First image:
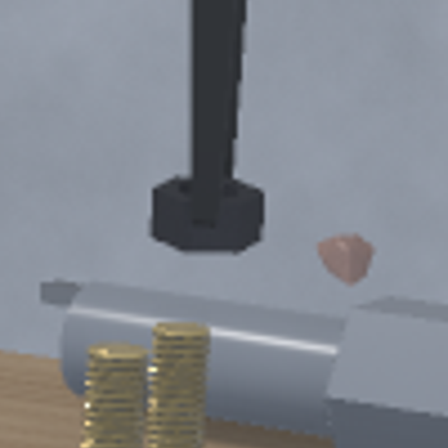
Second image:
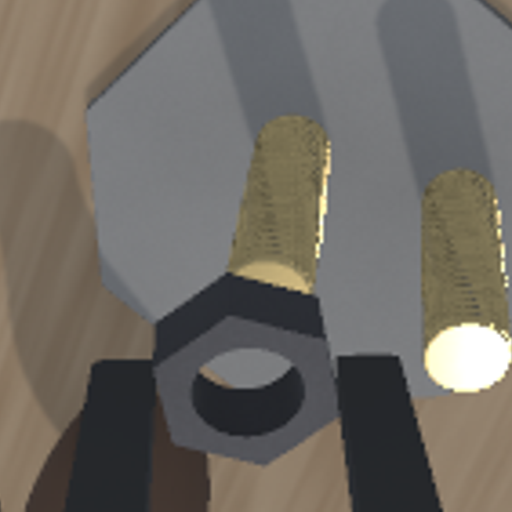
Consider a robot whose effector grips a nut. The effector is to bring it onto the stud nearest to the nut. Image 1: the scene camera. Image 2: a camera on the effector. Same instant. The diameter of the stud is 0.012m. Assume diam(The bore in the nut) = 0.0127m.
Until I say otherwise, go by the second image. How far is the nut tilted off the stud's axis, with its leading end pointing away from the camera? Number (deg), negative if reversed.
+2
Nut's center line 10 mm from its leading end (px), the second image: (248, 392)
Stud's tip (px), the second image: (267, 297)
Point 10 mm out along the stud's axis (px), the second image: (260, 338)
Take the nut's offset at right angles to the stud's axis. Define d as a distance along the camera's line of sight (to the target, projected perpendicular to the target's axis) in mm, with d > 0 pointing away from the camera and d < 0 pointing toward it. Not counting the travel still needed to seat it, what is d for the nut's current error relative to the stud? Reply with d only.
-3.5
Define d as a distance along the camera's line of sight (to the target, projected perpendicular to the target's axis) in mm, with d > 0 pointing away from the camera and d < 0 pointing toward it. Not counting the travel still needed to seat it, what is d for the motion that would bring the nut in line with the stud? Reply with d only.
3.5
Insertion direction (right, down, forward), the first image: [-0.07, 0.99, 0.11]
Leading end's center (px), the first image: (206, 239)
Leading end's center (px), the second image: (244, 346)
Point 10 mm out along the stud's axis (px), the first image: (184, 277)
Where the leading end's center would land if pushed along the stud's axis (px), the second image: (258, 273)
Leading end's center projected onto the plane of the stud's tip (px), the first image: (200, 327)
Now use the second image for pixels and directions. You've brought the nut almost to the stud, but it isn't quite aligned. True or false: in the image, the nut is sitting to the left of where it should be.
True
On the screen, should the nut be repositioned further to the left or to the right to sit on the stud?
It should be repositioned further to the right.
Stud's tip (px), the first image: (181, 327)
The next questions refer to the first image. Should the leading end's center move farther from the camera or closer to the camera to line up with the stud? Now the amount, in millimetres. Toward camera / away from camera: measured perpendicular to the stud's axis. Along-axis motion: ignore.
0.8 mm closer
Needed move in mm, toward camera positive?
0.8 mm
